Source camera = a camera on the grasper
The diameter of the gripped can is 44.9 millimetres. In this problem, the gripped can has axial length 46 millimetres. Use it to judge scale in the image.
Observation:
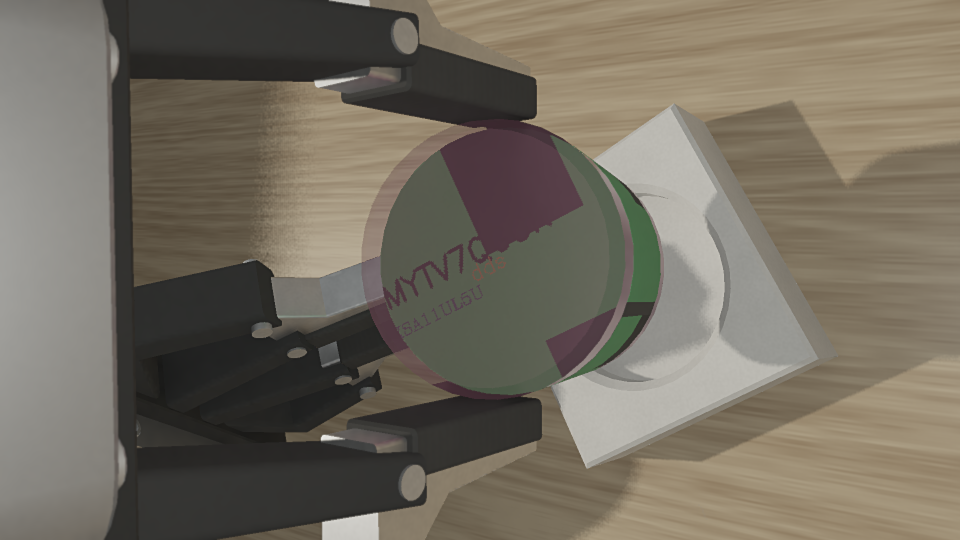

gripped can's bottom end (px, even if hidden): [557, 268]
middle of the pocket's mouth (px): [626, 286]
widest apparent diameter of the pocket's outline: 190 px
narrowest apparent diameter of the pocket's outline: 176 px
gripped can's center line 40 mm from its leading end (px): [492, 259]
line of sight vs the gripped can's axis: 15.3 degrees
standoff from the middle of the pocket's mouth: 31.7 mm
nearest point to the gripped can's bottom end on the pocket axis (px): [564, 280]
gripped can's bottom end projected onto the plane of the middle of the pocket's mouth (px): [620, 276]

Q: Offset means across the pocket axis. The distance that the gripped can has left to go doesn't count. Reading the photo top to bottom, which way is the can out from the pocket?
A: Toward the top

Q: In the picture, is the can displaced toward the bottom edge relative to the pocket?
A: No

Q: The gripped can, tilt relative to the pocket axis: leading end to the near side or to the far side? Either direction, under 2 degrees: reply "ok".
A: far side

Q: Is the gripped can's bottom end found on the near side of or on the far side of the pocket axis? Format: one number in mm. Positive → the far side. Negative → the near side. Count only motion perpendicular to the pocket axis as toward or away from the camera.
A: 2.0
